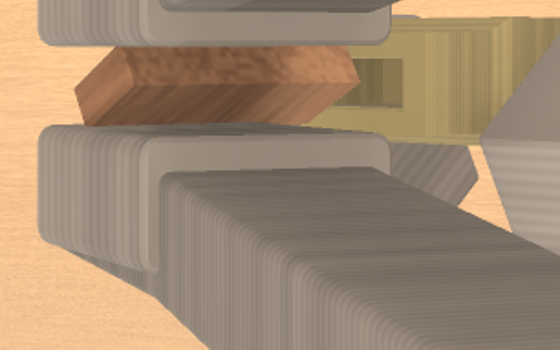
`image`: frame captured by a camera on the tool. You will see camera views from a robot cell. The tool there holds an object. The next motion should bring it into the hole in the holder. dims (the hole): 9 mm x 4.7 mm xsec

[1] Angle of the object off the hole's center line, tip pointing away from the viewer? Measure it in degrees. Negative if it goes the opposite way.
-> -14
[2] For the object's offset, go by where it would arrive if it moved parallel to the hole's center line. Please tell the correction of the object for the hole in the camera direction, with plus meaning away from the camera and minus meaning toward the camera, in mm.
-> -1 mm
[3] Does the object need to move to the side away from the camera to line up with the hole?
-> No
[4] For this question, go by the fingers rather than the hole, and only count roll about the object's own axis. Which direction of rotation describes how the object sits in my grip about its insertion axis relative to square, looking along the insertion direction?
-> Counterclockwise
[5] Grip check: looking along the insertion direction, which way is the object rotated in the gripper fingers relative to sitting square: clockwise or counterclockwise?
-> Counterclockwise
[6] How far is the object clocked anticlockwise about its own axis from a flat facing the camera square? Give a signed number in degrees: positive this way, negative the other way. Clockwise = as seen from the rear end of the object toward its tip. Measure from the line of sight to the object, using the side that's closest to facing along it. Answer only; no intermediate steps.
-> +28
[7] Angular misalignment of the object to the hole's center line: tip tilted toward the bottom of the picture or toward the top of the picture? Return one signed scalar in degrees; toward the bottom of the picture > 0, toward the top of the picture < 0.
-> +1
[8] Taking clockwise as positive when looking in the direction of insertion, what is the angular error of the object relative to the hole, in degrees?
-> -29°
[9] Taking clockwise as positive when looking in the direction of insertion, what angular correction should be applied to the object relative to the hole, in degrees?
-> 29°
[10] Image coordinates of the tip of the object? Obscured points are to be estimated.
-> (329, 83)
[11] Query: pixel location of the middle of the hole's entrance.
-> (360, 82)
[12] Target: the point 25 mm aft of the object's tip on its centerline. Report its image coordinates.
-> (113, 86)
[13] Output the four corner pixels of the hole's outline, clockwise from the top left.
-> (321, 58), (400, 59), (400, 108), (321, 105)
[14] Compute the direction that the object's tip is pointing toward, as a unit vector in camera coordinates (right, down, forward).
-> [0.90, 0.00, 0.44]
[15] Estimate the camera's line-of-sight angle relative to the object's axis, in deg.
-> 49 deg
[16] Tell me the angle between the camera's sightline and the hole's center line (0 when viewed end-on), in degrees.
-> 34 deg
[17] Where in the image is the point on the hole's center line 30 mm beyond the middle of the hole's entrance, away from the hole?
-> (156, 88)
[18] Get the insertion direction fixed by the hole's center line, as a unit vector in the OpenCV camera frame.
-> [0.77, 0.00, 0.64]
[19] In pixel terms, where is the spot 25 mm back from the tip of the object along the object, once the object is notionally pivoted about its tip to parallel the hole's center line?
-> (158, 88)
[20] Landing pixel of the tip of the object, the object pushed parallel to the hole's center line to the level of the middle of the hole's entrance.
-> (347, 83)
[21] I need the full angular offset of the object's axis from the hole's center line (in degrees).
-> 14 deg
